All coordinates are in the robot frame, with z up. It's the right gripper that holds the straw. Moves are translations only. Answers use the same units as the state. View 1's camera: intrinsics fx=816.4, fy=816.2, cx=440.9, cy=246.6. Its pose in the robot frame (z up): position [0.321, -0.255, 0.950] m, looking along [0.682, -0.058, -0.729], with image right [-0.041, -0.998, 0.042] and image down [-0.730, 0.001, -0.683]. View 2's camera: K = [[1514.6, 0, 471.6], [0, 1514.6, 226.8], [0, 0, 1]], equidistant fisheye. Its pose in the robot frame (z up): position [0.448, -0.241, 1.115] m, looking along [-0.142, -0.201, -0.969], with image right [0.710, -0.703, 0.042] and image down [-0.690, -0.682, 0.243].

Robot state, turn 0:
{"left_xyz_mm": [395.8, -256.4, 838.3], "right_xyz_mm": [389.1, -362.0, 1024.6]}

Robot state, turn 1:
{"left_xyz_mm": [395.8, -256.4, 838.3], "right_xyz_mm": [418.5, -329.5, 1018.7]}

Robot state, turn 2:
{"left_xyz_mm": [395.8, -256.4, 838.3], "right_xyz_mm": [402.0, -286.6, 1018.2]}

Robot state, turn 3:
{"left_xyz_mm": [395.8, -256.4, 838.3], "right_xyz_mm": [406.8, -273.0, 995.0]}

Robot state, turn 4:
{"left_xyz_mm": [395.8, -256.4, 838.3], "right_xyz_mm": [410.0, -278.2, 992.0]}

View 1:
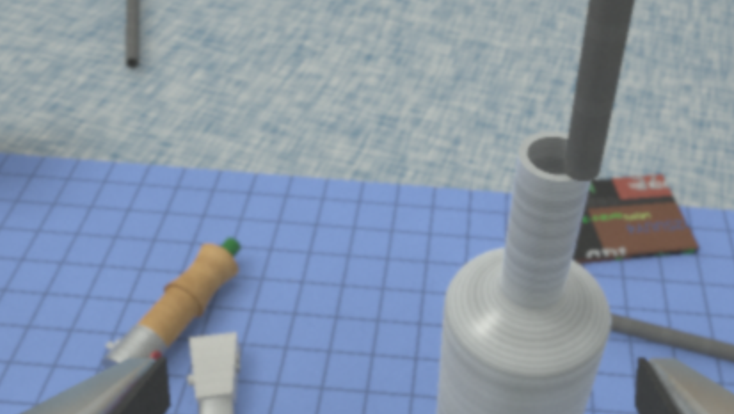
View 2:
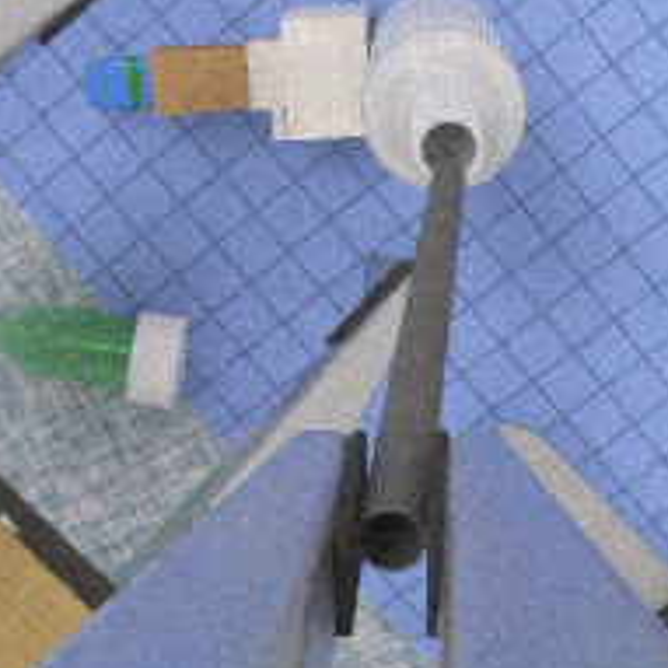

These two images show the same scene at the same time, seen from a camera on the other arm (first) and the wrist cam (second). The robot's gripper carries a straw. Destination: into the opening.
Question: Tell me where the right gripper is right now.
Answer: [410.0, -278.2, 992.0]
